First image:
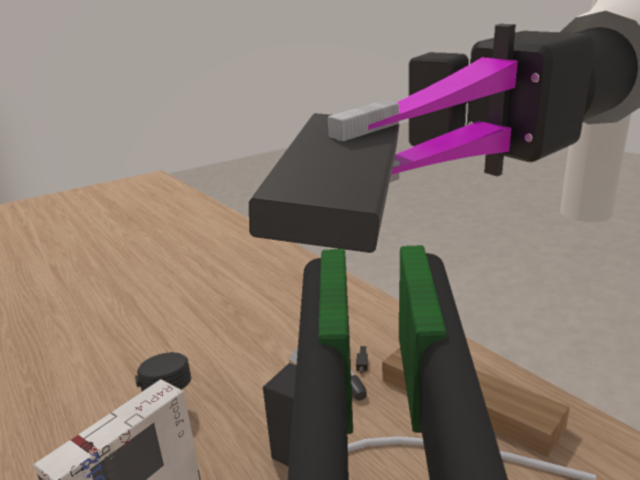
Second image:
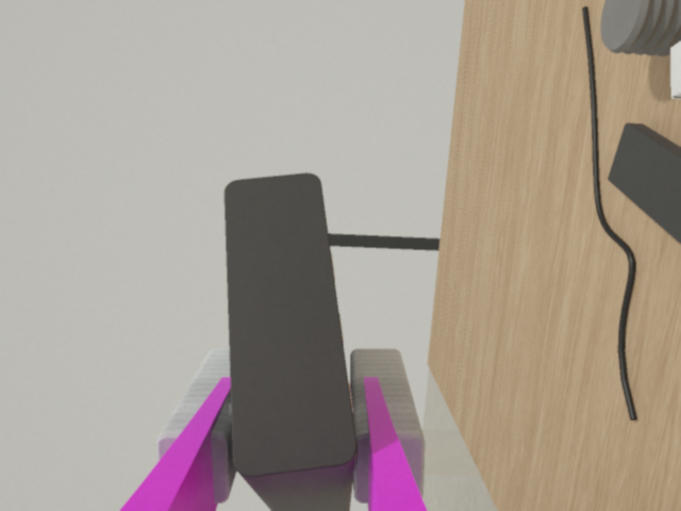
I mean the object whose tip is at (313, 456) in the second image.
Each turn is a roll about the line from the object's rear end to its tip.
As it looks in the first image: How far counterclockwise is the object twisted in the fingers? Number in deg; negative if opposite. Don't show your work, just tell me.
-7
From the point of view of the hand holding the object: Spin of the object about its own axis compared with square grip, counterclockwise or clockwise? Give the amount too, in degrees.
counterclockwise, 7 deg
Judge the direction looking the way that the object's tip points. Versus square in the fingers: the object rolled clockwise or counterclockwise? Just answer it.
counterclockwise
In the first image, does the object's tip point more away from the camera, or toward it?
toward
